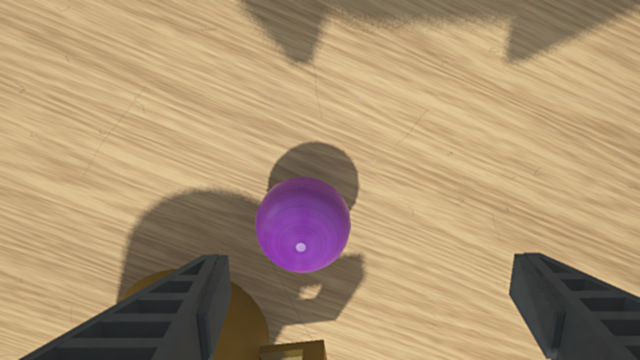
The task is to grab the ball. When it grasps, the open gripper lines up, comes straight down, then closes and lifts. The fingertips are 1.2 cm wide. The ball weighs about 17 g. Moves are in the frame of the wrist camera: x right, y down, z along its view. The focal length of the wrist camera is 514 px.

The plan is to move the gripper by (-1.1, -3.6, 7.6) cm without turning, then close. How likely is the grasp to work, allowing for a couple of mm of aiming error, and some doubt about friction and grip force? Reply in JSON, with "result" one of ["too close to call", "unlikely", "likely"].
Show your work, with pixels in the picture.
Open fingertips: (235, 146) and (409, 145)
Their height above the table: 0.9 cm
Way in: clear.
Between the pads: nothing. They close 0.5 cm to the side of it.
Answer: {"result": "unlikely"}
